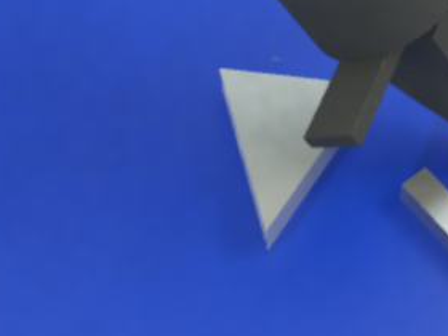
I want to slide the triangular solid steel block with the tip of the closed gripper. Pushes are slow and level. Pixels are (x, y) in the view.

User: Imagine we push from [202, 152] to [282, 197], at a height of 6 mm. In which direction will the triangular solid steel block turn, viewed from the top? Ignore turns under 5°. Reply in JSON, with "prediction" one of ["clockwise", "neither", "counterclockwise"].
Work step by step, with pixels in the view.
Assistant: In the view, it goes mostly right.
The center of mass is at [285, 136].
The push's line passes below the center of mass.
Pushing right, below the center of mass, turns it counterclockwise.
Answer: {"prediction": "counterclockwise"}
